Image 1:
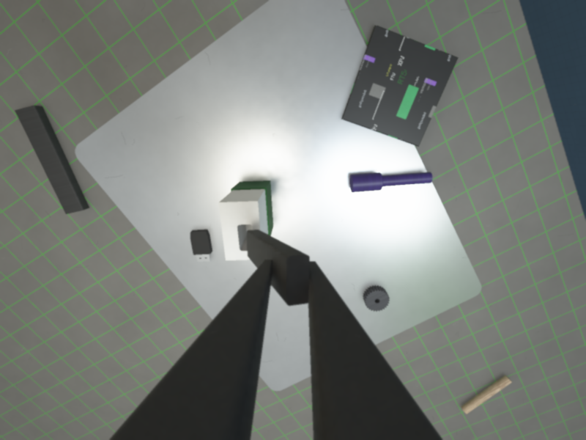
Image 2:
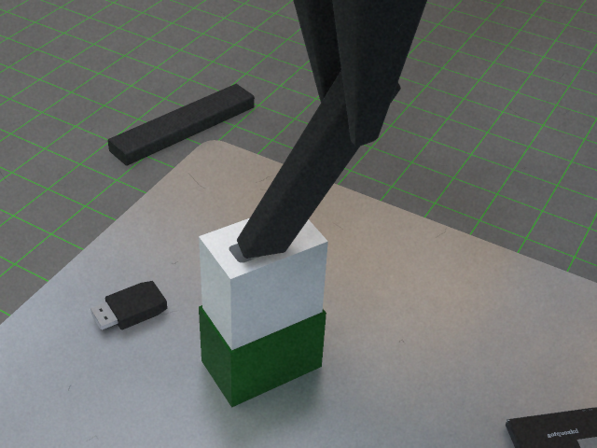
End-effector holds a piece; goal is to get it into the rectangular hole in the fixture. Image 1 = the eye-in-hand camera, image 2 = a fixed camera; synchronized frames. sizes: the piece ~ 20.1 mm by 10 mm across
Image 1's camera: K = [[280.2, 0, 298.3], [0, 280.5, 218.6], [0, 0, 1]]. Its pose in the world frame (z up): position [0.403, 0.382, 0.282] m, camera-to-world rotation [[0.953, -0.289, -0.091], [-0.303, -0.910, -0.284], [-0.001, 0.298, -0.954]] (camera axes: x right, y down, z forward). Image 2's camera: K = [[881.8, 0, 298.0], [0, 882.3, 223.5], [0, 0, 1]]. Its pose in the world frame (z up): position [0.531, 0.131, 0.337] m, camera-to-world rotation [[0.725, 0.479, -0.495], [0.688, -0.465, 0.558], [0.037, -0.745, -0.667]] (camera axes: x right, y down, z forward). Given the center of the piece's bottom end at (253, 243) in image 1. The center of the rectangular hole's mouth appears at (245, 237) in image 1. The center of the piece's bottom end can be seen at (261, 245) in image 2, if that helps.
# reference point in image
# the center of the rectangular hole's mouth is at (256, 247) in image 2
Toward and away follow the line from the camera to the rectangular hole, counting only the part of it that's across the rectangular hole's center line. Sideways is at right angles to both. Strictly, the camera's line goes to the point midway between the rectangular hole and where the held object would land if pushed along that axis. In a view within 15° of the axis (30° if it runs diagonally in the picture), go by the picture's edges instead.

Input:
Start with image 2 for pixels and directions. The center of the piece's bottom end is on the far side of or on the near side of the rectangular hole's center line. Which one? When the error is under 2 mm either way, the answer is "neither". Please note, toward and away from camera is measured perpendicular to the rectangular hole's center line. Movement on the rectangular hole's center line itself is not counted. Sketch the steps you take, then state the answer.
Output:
Image 2: tip at (261, 245), rectangular hole at (256, 247)
Image 1: tip at (253, 243), rectangular hole at (245, 237)
Let g be the gap along the axis, d the offset away from image 2's camera, and s the offset to the right in image 2
s ≈ 2.1 mm
In image 2 it looks 0.6 mm out along the axis: 0.73 g + 0.69 d = 0.6
In image 1 it looks 6.9 mm across the axis (right is positive): -1.0 d = 6.9
Solving: g = 7.3 mm, d = -6.9 mm
Final answer: Near side

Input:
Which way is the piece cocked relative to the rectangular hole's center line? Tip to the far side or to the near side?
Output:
Far side

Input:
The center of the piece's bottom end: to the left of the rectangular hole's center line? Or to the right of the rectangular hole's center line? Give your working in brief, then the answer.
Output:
Tip at (261, 245), rectangular hole at (256, 247)
Gap along the axis ≈ 7.4 mm
Pushed straight in, it lands at (261, 258)
Its miss has a component of 5.0 px right
Scale that way ≈ 2.41 px/mm
Offset = 5.0 / 2.41 = 2.1 mm
Final answer: Right

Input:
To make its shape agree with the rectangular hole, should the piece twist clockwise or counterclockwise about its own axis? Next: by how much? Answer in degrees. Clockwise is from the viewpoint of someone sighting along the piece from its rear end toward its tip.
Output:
4° counterclockwise

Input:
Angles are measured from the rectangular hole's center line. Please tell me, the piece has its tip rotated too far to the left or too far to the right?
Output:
Too far to the left.

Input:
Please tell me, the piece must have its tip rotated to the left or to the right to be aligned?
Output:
To the right.
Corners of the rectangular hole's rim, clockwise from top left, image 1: (236, 224), (252, 224), (254, 250), (239, 251)
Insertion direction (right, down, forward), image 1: [0.00, -0.30, 0.95]
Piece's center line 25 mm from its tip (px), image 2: (284, 211)
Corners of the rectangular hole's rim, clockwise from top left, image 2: (226, 247), (272, 230), (285, 246), (239, 264)
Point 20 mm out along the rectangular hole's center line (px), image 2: (256, 211)
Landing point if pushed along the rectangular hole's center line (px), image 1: (255, 239)

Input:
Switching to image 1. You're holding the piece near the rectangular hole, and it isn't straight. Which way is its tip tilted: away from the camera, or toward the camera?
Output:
away
